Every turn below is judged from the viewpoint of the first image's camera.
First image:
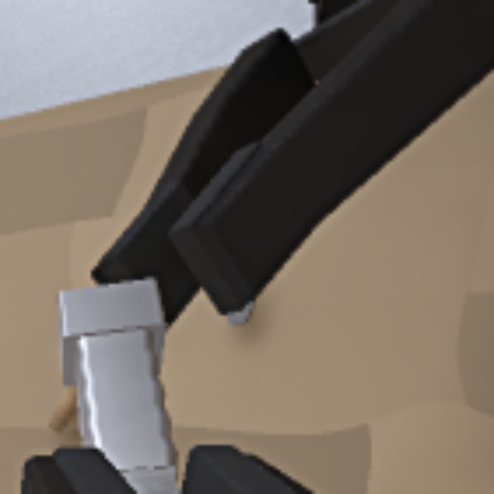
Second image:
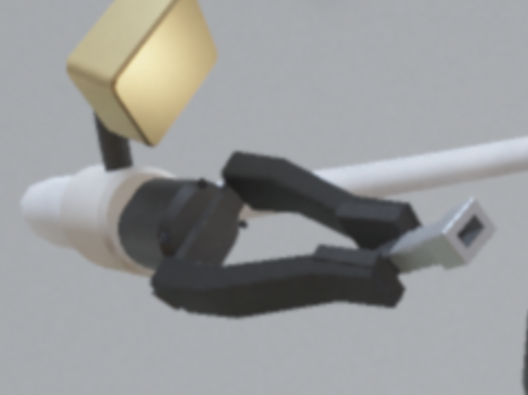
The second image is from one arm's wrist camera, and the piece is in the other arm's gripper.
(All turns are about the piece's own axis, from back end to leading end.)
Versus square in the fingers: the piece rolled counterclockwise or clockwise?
Counterclockwise
